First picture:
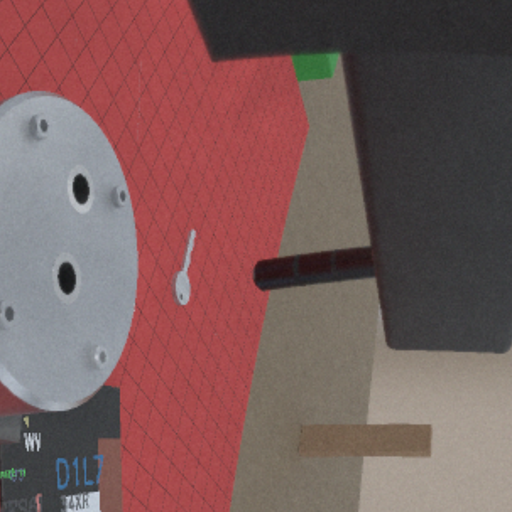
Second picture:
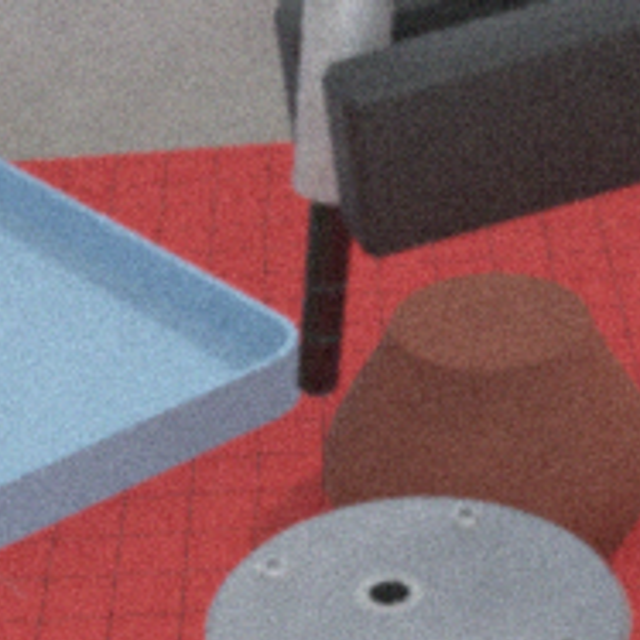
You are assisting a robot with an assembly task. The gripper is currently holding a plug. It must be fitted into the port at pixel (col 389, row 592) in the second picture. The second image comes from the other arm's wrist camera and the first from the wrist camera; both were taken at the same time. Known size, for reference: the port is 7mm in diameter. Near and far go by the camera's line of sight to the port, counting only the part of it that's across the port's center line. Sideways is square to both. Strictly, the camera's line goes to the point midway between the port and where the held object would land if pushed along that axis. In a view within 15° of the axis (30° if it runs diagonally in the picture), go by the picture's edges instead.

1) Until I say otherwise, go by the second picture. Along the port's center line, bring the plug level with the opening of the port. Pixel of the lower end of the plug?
(331, 605)
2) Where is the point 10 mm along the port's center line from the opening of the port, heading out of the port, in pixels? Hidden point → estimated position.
(387, 540)
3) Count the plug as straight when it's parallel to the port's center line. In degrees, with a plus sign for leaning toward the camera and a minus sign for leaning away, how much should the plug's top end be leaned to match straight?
+2°
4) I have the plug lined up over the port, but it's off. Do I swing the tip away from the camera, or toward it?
Away from the camera.
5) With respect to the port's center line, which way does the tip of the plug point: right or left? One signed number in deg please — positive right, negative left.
-8
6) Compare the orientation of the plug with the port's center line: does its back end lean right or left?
Right
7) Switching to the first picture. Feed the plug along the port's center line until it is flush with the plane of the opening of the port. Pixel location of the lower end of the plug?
(90, 295)
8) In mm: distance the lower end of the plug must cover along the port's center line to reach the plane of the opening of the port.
38 mm
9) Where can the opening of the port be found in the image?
(66, 278)
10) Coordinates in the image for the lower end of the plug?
(257, 276)
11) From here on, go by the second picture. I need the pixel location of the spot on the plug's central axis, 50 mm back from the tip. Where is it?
(346, 32)
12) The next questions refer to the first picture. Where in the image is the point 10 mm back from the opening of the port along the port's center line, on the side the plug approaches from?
(108, 271)
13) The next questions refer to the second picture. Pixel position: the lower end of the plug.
(316, 390)
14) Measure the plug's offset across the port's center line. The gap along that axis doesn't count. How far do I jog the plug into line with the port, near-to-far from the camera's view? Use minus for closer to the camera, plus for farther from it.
+2 mm
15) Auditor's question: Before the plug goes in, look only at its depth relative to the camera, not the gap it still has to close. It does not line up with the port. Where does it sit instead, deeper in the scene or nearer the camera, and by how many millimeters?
Nearer the camera, 2 mm
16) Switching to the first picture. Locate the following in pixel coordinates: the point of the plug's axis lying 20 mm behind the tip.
(354, 263)
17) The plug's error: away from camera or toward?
Away from the camera.
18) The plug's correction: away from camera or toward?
Toward the camera.
